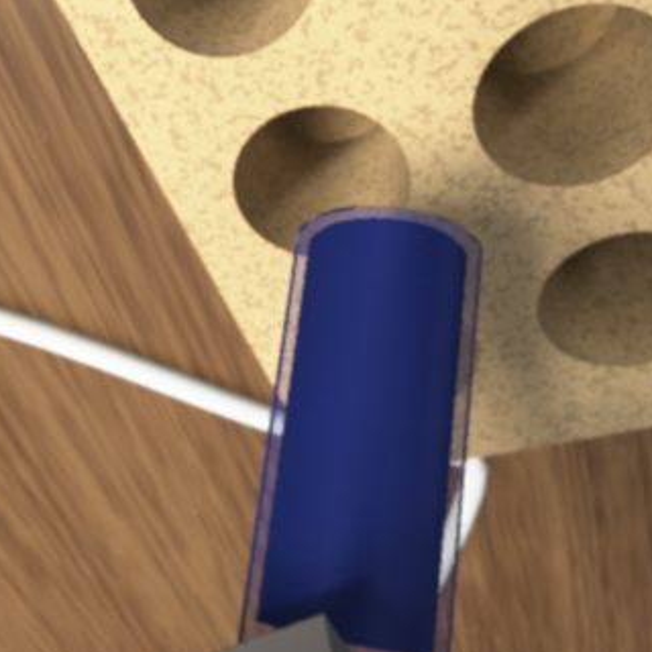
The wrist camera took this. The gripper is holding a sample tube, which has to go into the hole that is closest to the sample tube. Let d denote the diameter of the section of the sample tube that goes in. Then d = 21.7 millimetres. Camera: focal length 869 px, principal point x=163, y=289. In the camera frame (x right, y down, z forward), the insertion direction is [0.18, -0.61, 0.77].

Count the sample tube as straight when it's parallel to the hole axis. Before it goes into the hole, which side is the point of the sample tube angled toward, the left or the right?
It's angled toward the right.
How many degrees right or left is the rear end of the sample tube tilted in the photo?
5° left.
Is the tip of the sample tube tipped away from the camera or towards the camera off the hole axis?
Towards
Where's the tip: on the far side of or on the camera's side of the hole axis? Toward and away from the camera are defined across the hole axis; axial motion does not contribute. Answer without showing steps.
Camera's side
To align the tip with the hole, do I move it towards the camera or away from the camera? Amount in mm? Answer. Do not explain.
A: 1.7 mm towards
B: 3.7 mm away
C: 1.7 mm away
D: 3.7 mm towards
B
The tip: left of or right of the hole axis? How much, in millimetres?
8.8 mm right
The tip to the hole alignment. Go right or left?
Left
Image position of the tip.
x=387, y=238
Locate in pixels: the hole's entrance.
x=319, y=185
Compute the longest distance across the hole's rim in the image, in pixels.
178
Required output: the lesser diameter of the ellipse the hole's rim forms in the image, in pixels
152
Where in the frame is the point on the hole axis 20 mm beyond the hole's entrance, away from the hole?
x=312, y=269
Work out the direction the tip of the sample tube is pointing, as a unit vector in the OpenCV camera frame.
[0.18, -0.94, 0.28]
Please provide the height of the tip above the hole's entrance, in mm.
18.6
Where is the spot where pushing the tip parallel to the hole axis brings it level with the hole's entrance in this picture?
x=385, y=162
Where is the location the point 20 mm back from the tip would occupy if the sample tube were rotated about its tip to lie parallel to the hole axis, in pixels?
x=391, y=348
